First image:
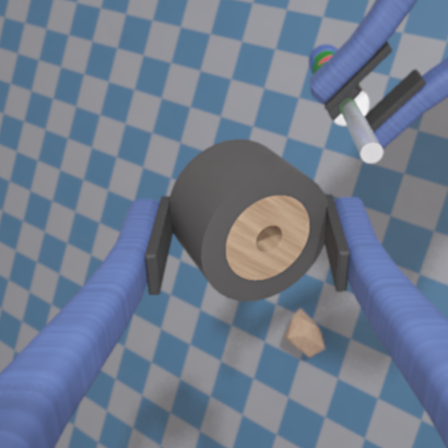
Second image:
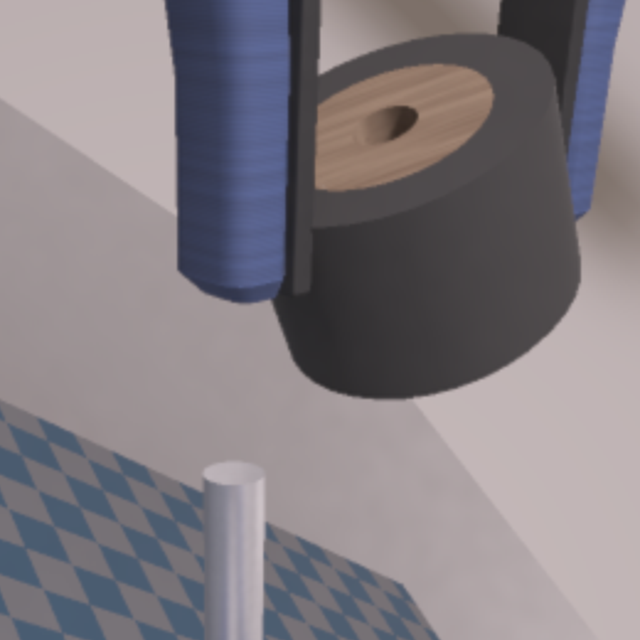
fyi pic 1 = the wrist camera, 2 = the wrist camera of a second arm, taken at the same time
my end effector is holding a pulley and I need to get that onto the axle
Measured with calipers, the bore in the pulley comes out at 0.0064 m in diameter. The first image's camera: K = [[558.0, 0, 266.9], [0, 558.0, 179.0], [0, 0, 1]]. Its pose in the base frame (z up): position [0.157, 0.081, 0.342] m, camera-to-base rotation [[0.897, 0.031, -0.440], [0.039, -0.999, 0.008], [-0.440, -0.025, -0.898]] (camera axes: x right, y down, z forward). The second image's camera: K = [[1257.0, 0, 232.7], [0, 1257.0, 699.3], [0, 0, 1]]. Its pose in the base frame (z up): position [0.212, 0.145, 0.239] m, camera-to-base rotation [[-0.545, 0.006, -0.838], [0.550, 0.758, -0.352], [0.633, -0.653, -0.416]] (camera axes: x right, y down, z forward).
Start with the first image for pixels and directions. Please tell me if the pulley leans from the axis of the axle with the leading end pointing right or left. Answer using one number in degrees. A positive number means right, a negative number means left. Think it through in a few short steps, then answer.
Leading end at [228, 199]
20 mm back along its center line: [268, 237]
If it were straight, that would be at [226, 244]
The difference has a component of 40.8 px right
At about 4.68 px/mm, that's 40.8 / 4.68 = 8.7 mm
Its rear end leans asin(8.7 / 20) = 26° that way, so its leading end points left
Answer: -26
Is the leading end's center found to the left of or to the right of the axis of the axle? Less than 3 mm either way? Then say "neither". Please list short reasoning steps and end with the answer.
Leading end at [228, 199], axle at [371, 153]
Gap along the axis ≈ 6.8 mm
Pushed straight on, it lands at [229, 186]
Its miss has a component of 146.2 px left
Scale that way ≈ 3.99 px/mm
Offset = 146.2 / 3.99 = 36.6 mm
Answer: Left
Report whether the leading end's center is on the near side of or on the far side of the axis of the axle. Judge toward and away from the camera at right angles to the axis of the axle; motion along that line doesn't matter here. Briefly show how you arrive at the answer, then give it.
The first image: leading end at [228, 199], axle at [371, 153]
The second image: leading end at [430, 305], axle at [234, 473]
Let g be the gap along the axis, d the offset away from the first image's camera, and s the offset to the right in the first image
s ≈ -36.7 mm
In the first image it looks -5.5 mm out along the axis: 0.45 g + 0.85 d + 0.26 s = -5.5
In the second image it looks 17.6 mm out along the axis: 0.93 g + 0.22 d - 0.3 s = 17.6
Solving: g = 6.8 mm, d = 1.1 mm
Answer: Far side
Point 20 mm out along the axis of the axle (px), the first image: [390, 190]
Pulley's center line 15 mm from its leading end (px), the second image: [398, 177]
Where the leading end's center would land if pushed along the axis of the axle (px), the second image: [425, 368]
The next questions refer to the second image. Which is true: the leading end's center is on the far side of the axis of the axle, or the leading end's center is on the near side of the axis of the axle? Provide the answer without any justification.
Far side
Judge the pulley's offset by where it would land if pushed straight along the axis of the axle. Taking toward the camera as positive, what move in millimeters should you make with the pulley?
31.9 mm
